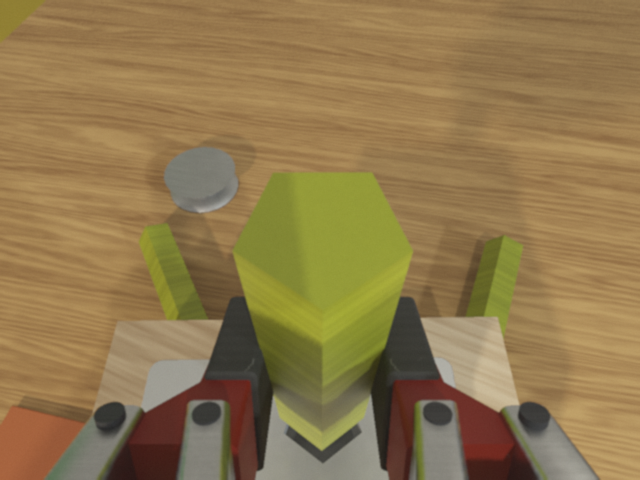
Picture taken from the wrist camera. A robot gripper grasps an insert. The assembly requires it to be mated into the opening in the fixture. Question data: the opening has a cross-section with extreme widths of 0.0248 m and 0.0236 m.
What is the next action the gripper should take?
It's lined up and straight, so push it straight in.
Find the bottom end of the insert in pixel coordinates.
(321, 404)
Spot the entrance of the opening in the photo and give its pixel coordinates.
(322, 419)
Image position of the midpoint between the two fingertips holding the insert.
(322, 341)
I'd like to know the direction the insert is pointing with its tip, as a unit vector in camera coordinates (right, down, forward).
[0.00, 0.56, 0.83]
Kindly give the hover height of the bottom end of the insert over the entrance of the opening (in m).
0.0164
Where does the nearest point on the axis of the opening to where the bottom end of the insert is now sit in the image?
(322, 404)
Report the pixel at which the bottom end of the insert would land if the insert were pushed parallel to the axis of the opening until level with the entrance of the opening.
(322, 419)
